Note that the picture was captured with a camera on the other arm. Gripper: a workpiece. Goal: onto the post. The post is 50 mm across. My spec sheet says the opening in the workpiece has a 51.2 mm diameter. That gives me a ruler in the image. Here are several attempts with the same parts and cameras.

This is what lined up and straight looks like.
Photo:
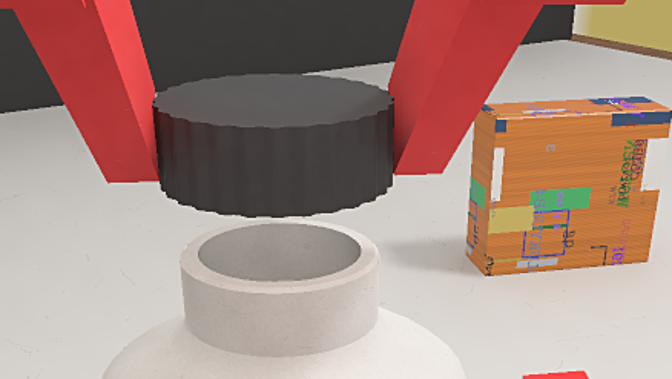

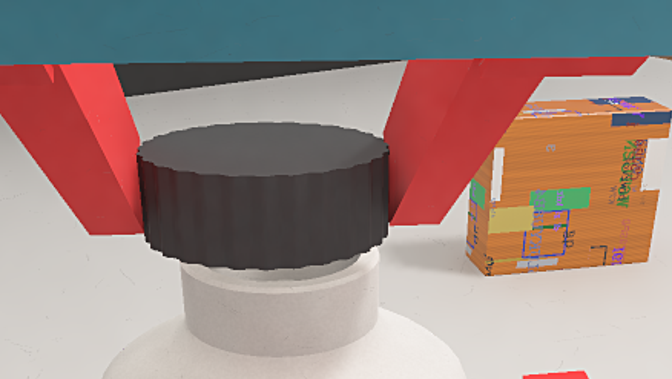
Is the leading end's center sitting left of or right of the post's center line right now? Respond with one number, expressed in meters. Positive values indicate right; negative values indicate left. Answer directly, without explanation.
-0.0028
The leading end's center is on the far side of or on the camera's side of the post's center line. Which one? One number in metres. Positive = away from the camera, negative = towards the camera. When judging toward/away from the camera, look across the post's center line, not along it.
-0.0154
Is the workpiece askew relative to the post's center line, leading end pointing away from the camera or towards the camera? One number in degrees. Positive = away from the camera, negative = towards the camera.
-2.8

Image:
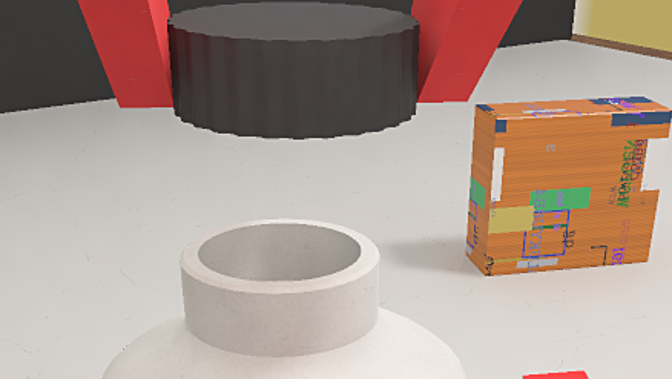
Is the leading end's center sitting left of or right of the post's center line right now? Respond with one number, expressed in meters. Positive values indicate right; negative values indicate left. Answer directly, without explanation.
0.0049
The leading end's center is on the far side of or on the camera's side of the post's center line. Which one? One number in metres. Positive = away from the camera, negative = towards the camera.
-0.0010
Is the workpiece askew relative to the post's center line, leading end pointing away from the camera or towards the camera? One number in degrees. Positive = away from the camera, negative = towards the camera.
0.1

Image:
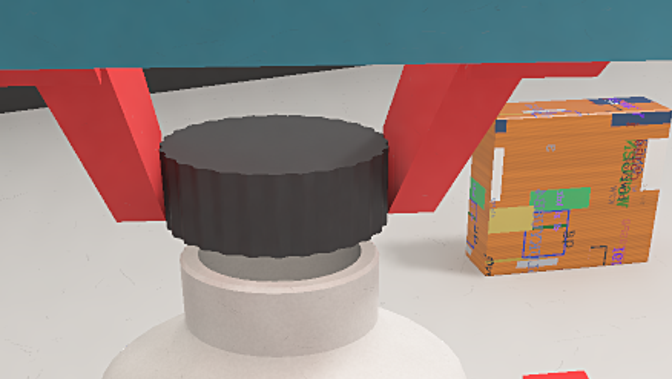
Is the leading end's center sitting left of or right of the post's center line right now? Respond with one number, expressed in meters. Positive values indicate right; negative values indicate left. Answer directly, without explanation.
-0.0003
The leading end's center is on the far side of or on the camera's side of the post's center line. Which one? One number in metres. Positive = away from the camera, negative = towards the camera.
0.0071
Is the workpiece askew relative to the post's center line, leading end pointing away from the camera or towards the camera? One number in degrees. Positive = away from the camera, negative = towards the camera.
0.0

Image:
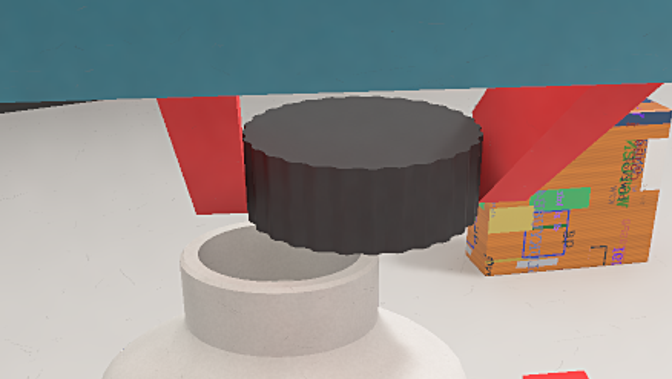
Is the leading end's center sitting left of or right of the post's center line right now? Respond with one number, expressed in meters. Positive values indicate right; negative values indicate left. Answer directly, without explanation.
0.0205
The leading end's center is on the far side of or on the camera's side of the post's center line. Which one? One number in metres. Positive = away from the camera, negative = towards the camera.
-0.0034
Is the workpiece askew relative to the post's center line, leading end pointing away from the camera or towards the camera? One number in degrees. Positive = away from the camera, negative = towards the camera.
3.0

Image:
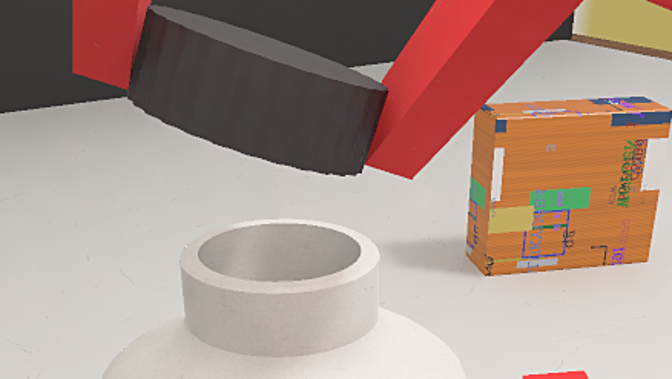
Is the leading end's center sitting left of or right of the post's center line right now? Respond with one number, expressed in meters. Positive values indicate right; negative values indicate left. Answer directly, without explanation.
-0.0064
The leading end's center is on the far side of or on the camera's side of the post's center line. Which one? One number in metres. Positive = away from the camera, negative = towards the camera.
-0.0035
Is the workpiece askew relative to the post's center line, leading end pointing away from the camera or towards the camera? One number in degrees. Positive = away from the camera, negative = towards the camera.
-4.6
